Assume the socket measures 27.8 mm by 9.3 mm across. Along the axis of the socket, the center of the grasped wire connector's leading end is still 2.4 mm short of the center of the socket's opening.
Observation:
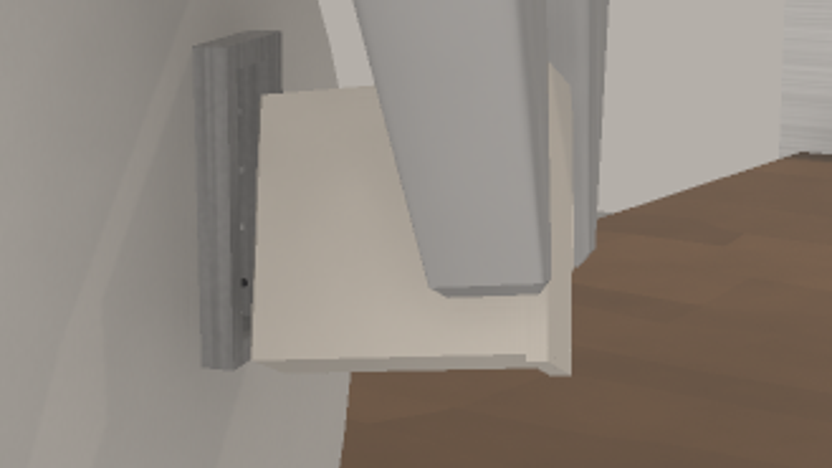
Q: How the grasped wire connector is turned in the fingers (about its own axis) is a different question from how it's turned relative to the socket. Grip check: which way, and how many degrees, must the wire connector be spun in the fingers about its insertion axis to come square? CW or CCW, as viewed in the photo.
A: CCW 20.3°
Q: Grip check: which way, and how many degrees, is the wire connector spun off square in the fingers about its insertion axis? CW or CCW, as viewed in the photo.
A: CW 20.3°
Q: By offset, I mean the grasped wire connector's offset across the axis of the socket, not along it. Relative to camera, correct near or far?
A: Far
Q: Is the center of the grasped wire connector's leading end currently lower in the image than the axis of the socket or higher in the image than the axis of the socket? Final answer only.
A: Lower
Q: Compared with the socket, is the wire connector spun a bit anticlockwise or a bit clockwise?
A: clockwise
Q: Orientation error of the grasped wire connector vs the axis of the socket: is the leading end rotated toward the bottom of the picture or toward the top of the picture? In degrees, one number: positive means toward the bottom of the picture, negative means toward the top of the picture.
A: 6.5
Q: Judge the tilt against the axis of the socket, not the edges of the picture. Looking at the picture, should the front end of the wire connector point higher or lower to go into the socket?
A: higher
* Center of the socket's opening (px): (257, 198)
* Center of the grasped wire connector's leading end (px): (270, 234)
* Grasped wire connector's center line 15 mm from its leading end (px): (411, 227)
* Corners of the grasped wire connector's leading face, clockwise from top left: (258, 94), (290, 117), (281, 373), (248, 360)
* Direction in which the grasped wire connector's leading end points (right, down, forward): [-0.91, 0.05, 0.41]
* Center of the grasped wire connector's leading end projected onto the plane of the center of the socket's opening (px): (248, 233)
